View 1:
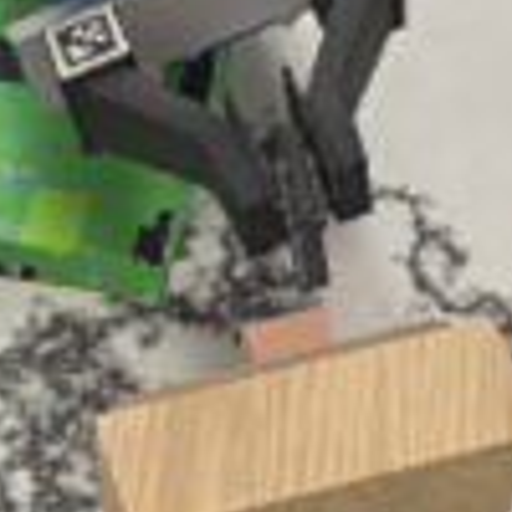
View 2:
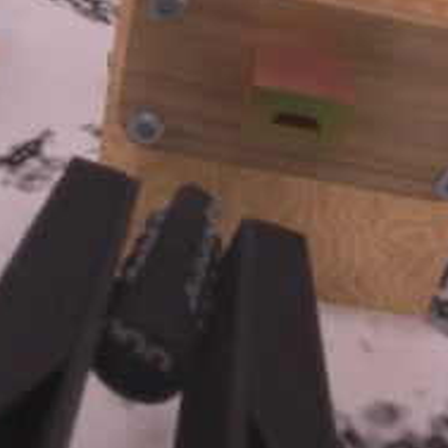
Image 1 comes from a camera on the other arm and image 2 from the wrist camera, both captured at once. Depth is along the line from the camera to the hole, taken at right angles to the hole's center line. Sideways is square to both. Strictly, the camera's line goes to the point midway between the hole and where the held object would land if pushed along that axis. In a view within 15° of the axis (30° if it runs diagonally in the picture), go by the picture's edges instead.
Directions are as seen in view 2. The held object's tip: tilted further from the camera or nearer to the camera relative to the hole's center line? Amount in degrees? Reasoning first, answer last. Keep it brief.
If it were straight, the held object would be seen about 40° from end-on
It's seen about 26° from end-on
Its rear end leans 40 - 26 = 14° nearer to the camera, so its tip points further from the camera
Answer: Further, 14 deg

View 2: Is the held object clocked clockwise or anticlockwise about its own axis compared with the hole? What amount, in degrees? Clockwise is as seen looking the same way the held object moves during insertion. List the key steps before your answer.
Across its tip, its midline runs from (185, 183) to (220, 207)
Matched to the hole, that would run from (182, 190) to (223, 200)
So it's rolled about 22° clockwise
Answer: Clockwise, 22 deg

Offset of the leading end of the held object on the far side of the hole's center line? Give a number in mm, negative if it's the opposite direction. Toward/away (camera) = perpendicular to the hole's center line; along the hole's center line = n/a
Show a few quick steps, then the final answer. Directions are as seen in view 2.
View 2: tip at (203, 195), hole at (297, 121)
View 1: tip at (314, 289), hole at (279, 333)
Let g be the gap along the axis, d the offset away from view 2's camera, and s the offset to the right in view 2
s ≈ -12.8 mm
In view 2 it looks 9.3 mm out along the axis: 0.55 g + 0.83 d + 0.09 s = 9.3
In view 1 it looks 5.1 mm out along the axis: 0.82 g - 0.51 d + 0.26 s = 5.1
Solving: g = 12.8 mm, d = 4.1 mm
Answer: 4.1

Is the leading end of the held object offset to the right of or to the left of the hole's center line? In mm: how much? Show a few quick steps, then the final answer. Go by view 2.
Tip at (203, 195), hole at (297, 121)
Gap along the axis ≈ 12.8 mm
Pushed straight in, it lands at (211, 139)
Its miss has a component of 84.7 px to the left
Scale that way ≈ 6.63 px/mm
Offset = 84.7 / 6.63 = 12.8 mm
Answer: Left, 12.8 mm

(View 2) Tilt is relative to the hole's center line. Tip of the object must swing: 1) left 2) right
1
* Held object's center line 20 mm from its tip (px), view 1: (297, 197)
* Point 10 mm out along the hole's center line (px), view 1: (263, 293)
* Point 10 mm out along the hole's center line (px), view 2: (299, 162)
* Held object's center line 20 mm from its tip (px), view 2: (170, 275)
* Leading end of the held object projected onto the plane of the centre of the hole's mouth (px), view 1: (335, 338)
